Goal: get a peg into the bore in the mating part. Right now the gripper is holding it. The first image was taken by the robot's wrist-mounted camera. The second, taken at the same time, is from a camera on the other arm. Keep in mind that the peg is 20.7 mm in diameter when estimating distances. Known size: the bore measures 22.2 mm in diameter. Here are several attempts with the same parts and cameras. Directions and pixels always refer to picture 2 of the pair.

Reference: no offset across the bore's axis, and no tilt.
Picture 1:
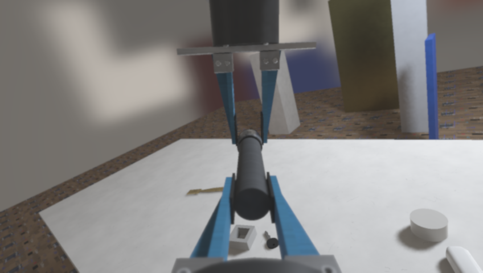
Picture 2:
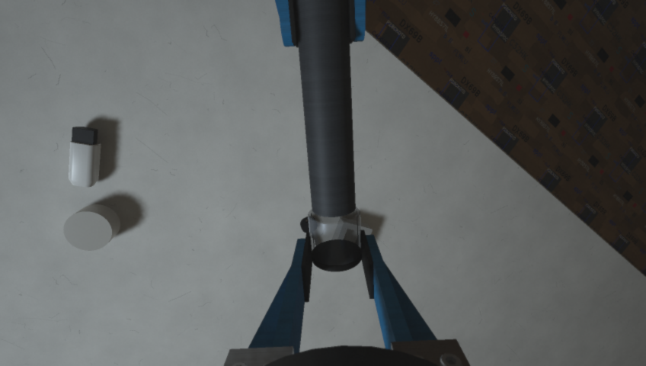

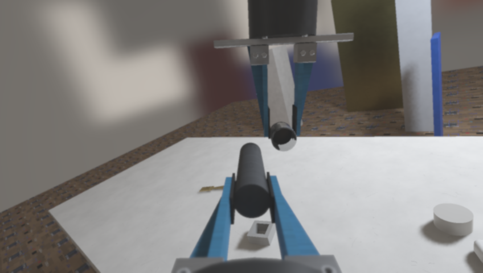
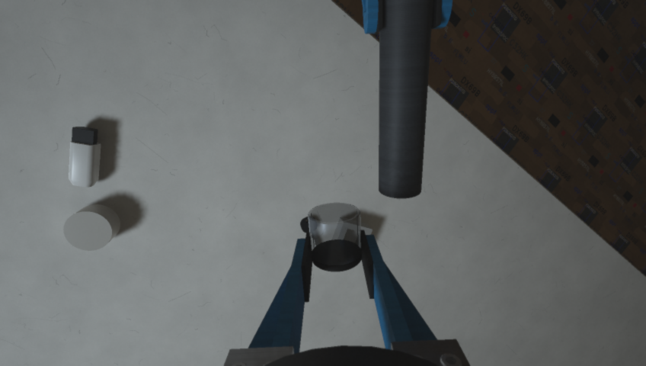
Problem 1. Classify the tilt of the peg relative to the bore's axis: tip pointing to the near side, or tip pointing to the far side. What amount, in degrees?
far side, 4°

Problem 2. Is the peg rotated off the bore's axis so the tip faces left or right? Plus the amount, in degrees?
left, 1°

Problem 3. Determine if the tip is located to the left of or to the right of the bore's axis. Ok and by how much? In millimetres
right, 31.8 mm

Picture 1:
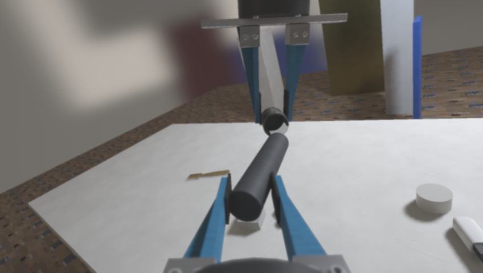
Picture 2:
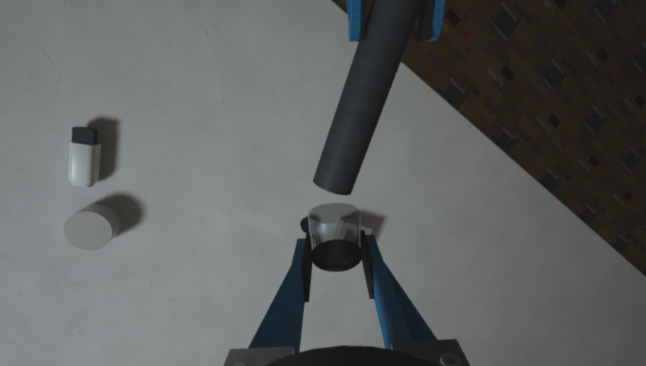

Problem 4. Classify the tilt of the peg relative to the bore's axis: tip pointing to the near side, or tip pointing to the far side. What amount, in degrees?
near side, 1°

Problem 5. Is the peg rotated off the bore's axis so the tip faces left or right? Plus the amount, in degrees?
left, 22°

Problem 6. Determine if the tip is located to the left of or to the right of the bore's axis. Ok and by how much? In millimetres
left, 0.2 mm

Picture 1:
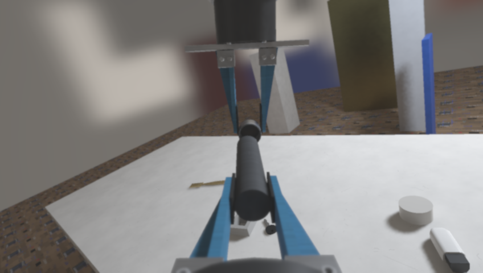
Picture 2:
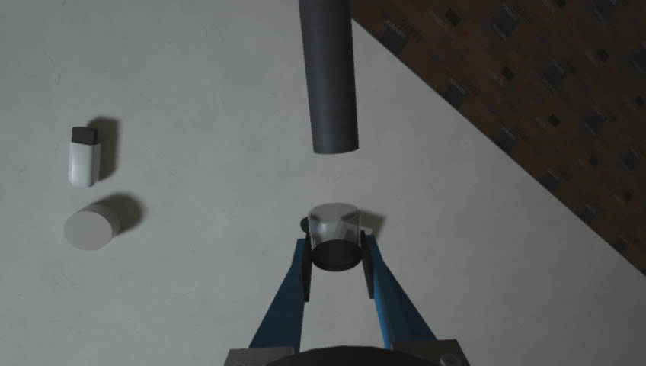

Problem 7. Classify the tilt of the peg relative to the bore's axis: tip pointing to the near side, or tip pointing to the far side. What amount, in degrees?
near side, 2°

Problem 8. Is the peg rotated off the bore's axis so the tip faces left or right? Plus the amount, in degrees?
right, 1°

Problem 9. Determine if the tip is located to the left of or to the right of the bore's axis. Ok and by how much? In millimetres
right, 2.6 mm

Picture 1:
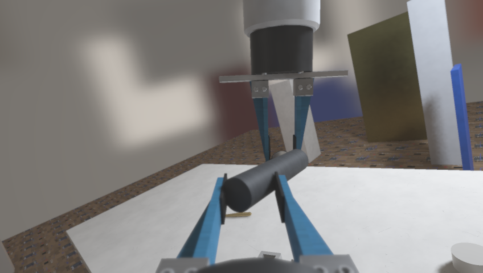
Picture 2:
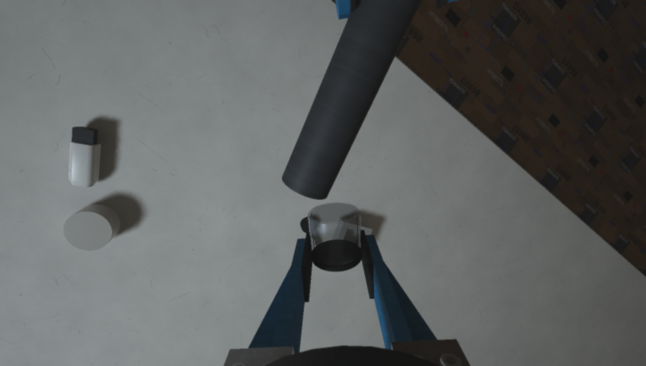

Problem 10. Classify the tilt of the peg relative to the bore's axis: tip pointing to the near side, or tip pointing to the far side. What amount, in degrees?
far side, 3°

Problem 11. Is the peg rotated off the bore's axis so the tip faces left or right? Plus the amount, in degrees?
left, 27°

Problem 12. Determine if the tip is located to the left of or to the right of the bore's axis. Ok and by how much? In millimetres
left, 12.1 mm
